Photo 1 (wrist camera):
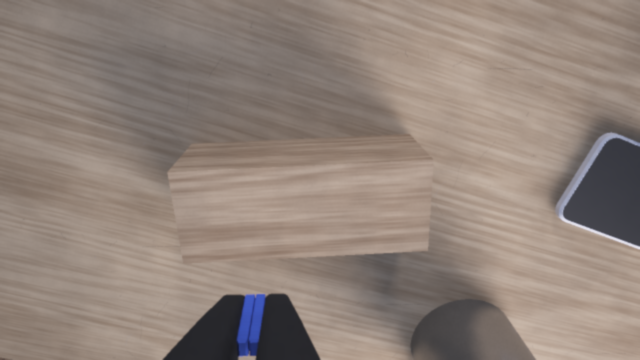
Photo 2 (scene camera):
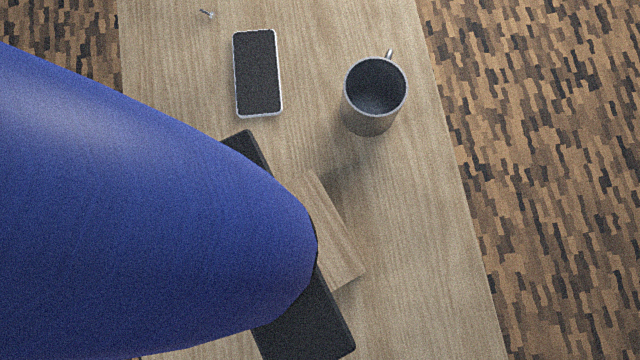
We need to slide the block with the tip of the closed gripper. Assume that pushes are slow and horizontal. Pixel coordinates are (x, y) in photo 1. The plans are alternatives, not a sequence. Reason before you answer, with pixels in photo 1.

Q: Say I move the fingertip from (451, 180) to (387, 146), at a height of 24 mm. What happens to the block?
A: Center of mass: (303, 194)
Looking along the push, its line passes 55 mm right of the center of mass.
Pushing on the right turns it counterclockwise.
Answer: It slides, and turns counterclockwise by about 15° (seen from above).

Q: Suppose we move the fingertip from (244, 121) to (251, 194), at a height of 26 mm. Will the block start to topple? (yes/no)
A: Center of mass: (303, 194)
The push is 26 mm up, and the edge of the base is 36 mm past the center of mass.
Tipping takes table friction over about 1.4, and most tables have less.
Answer: no

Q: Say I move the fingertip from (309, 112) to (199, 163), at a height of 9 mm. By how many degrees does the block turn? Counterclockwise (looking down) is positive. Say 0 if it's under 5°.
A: Center of mass: (303, 194)
Looking along the push, its line passes 46 mm right of the center of mass.
Pushing on the right turns it counterclockwise.
Answer: 13

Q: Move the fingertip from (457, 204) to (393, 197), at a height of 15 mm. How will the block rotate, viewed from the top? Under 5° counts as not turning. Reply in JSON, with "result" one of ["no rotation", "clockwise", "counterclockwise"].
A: Center of mass: (303, 194)
Looking along the push, its line passes 1 mm left of the center of mass.
That leaves almost no lever to turn it.
Answer: {"result": "no rotation"}

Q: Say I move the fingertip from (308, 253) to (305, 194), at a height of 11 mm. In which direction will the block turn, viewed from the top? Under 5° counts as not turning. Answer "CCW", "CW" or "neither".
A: Center of mass: (303, 194)
Looking along the push, its line passes 1 mm right of the center of mass.
That leaves almost no lever to turn it.
Answer: neither

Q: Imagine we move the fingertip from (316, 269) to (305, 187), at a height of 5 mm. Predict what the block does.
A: Center of mass: (303, 194)
Looking along the push, its line passes 1 mm right of the center of mass.
That leaves almost no lever to turn it.
Answer: It slides along with almost no turn.
